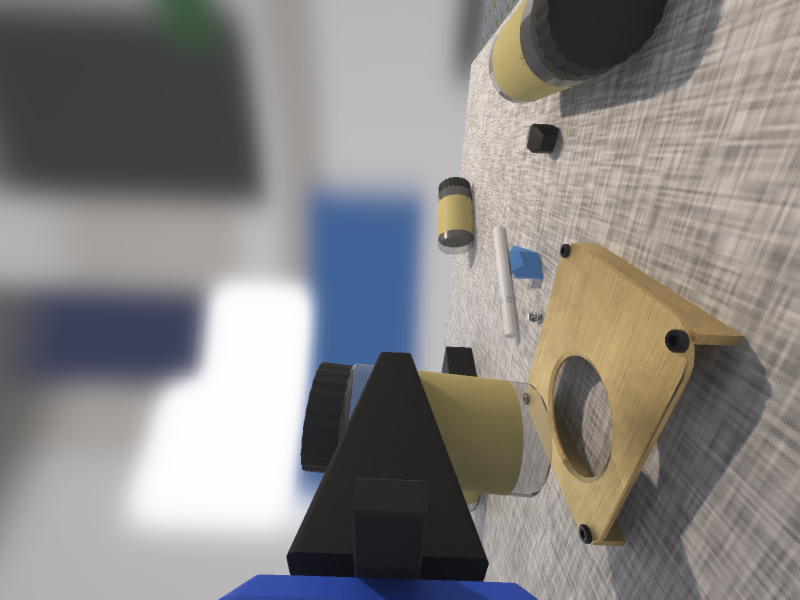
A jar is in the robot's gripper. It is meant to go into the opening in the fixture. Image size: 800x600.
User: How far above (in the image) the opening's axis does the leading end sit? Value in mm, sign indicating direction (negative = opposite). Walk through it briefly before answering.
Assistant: Leading end at [529, 437], opening at [574, 413]
Gap along the axis ≈ 20.2 mm
Pushed straight in, it lands at [579, 439]
Its miss has a component of 26.2 px toward the bottom of the picture
Scale that way ≈ 2.6 px/mm
Offset = 26.2 / 2.6 = 10.1 mm
=> -10.1
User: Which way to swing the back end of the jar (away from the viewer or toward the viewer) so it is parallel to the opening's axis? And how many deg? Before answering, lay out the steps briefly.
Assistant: If it were straight, the jar would be seen about 70° from end-on
It's seen about 67° from end-on
Its back end leans 70 - 67 = 3° toward the viewer, so its leading end points away from the viewer
=> 3° away
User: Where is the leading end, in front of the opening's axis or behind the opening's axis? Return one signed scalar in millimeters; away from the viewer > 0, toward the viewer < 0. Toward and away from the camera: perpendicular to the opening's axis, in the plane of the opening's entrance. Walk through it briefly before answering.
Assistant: Leading end at [529, 437], opening at [574, 413]
Gap along the axis ≈ 20.2 mm
Pushed straight in, it lands at [579, 439]
Its miss has a component of 1.1 px toward the viewer
Scale that way ≈ 1.21 px/mm
Offset = 1.1 / 1.21 = 0.9 mm
=> -0.9
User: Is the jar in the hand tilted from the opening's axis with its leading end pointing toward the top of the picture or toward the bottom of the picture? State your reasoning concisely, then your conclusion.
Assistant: Leading end at [529, 437]
50 mm back along its center line: [407, 424]
If it were straight, that would be at [406, 433]
The difference has a component of 9.1 px toward the top of the picture
At about 2.64 px/mm, that's 9.1 / 2.64 = 3.4 mm
Its back end leans asin(3.4 / 50) = 4° that way, so its leading end points toward the bottom of the picture
=> down
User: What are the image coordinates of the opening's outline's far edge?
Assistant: [550, 414]
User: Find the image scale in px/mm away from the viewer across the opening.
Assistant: 1.2
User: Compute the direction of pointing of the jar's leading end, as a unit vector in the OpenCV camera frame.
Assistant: [0.99, 0.12, 0.03]
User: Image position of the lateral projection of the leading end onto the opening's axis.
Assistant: [526, 411]
